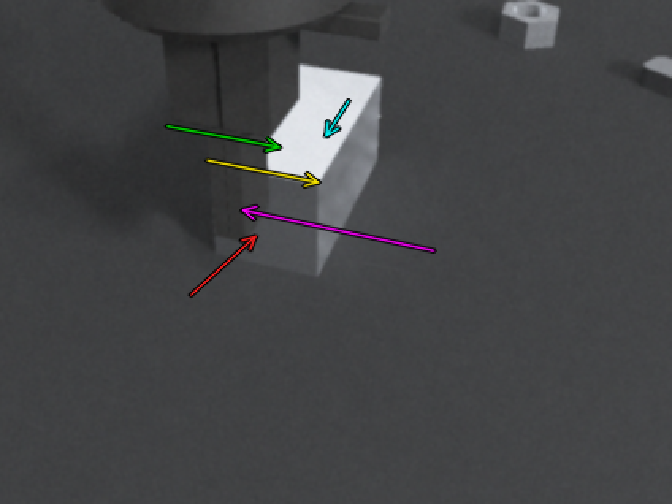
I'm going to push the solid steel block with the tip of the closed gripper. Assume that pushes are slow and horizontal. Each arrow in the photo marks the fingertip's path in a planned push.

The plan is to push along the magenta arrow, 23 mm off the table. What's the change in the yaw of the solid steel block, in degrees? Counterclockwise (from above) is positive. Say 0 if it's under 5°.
-33

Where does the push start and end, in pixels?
From (433, 250) to (243, 210)
